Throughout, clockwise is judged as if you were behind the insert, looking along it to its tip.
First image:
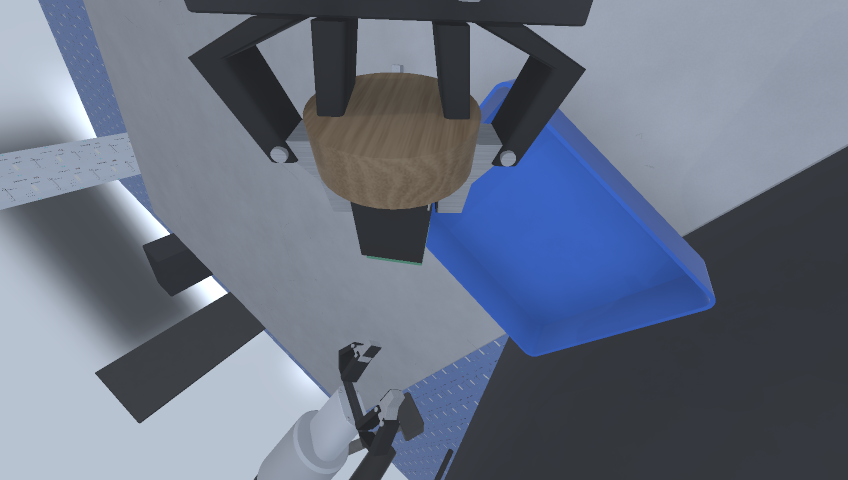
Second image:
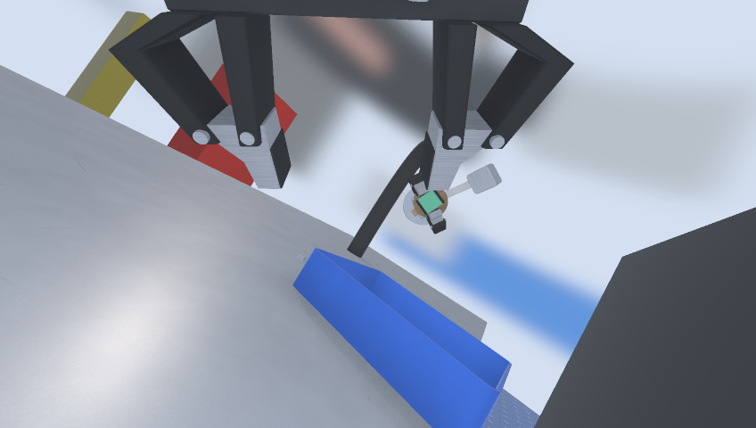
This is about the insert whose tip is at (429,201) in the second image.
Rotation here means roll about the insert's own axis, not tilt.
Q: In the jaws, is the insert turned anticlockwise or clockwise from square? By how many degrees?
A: 10° clockwise
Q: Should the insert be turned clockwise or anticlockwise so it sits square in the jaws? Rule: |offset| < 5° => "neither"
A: Anticlockwise
